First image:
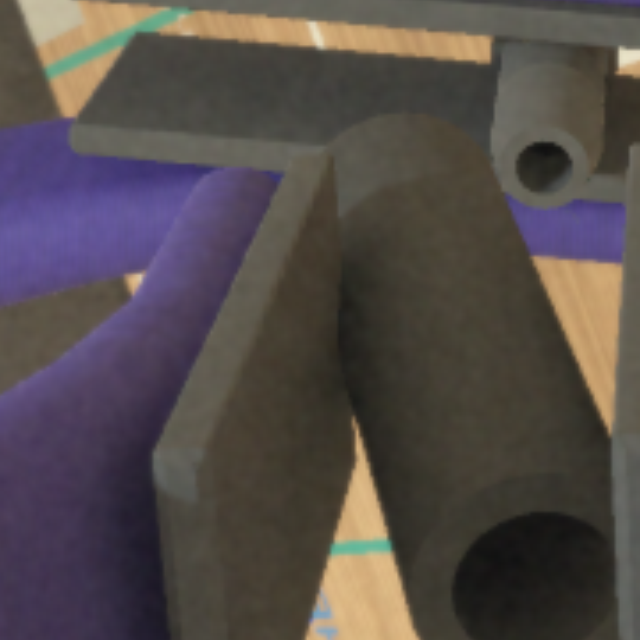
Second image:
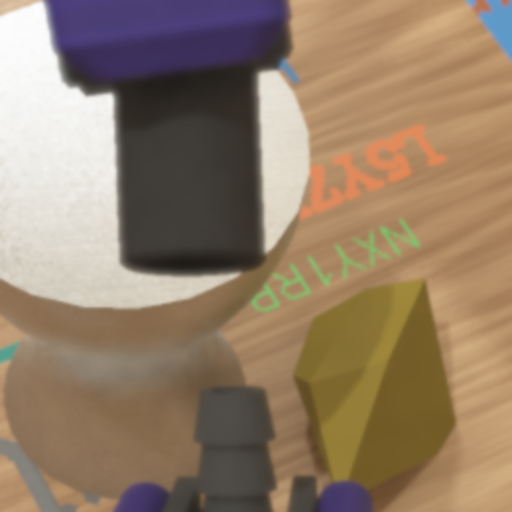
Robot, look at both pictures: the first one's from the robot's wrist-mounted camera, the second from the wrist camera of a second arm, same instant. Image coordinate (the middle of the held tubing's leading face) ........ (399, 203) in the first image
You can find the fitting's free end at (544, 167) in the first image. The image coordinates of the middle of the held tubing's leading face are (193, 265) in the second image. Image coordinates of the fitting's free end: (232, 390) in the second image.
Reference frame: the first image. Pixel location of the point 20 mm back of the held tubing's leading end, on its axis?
(466, 391)
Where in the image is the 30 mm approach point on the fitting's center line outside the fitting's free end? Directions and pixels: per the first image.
(516, 453)
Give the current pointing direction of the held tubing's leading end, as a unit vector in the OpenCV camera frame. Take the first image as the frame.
[-0.22, -0.43, 0.87]
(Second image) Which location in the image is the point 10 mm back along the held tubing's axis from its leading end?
(187, 112)
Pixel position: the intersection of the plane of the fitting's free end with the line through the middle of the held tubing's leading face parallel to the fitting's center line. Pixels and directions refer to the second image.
(199, 404)
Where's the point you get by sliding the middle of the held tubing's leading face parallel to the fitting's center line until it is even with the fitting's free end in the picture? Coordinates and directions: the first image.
(414, 129)
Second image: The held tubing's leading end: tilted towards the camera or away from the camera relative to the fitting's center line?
Towards
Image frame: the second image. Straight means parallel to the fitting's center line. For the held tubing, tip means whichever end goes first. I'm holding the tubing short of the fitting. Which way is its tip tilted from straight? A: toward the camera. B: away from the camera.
A
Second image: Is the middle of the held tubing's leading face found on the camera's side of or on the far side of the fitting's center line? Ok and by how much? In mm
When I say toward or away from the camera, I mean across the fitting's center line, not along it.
6.5 mm to the camera's side
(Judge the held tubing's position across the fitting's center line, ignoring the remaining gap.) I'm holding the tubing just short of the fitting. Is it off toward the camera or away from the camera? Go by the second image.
It's off toward the camera.
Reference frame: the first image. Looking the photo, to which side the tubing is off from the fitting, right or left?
Left
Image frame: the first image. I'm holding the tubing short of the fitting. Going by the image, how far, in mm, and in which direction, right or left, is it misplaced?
6.8 mm, left
